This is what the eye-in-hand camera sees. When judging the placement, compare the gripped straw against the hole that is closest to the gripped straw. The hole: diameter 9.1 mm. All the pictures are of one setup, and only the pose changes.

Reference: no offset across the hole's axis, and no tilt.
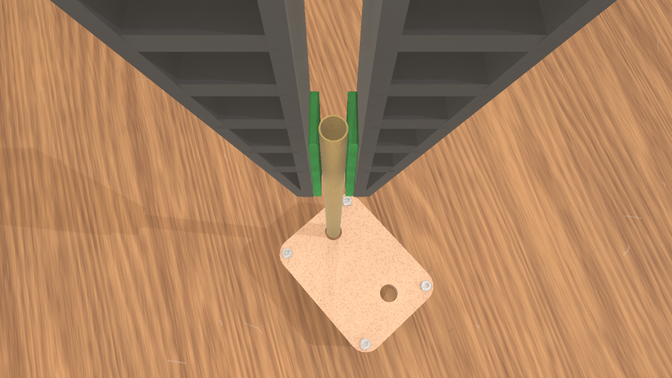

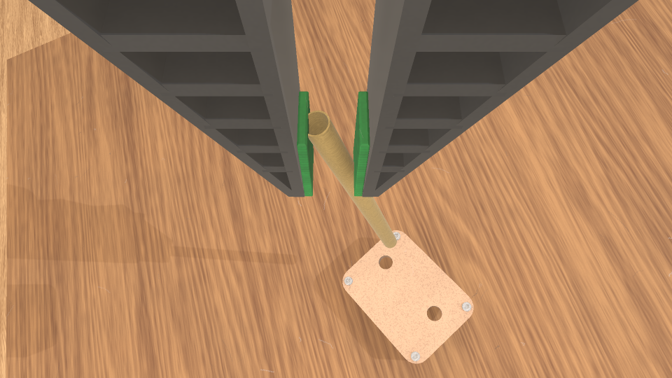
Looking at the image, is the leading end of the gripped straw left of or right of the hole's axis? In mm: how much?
Right, 7.9 mm
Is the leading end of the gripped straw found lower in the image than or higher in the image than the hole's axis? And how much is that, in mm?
Higher, 0.7 mm
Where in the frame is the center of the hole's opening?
[385, 262]
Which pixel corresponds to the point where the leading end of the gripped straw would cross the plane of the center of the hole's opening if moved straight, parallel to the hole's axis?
[397, 260]
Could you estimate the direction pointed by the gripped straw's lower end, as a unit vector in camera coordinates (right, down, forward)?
[0.25, 0.32, 0.91]

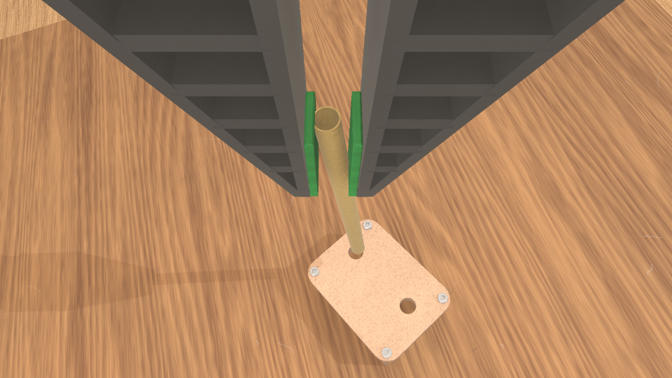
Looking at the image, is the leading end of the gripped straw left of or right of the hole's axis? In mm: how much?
Right, 1.7 mm
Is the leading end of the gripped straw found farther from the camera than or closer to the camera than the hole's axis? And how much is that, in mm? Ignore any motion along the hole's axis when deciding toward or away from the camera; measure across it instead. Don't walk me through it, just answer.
Closer, 8.7 mm
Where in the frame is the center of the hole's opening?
[355, 252]
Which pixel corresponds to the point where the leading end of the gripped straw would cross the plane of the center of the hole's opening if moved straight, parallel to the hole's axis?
[361, 265]
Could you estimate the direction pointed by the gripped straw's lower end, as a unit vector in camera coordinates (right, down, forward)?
[0.11, 0.35, 0.93]

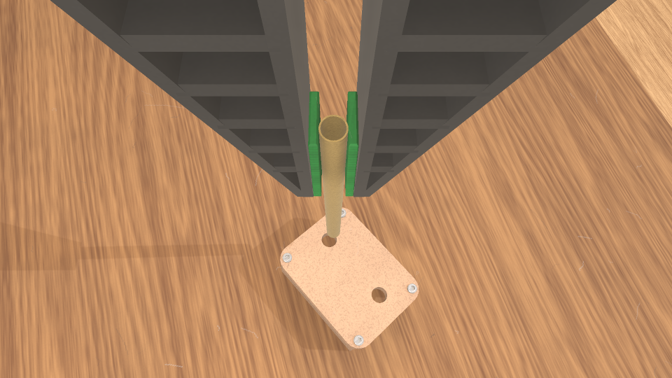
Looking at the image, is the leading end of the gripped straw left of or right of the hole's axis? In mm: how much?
Right, 1.1 mm
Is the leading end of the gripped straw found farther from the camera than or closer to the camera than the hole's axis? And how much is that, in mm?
Closer, 3.5 mm
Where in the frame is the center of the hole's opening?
[329, 239]
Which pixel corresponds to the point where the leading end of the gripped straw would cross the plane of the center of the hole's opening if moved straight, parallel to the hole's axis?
[329, 245]
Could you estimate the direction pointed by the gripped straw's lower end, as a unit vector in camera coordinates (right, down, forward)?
[0.00, 0.27, 0.96]
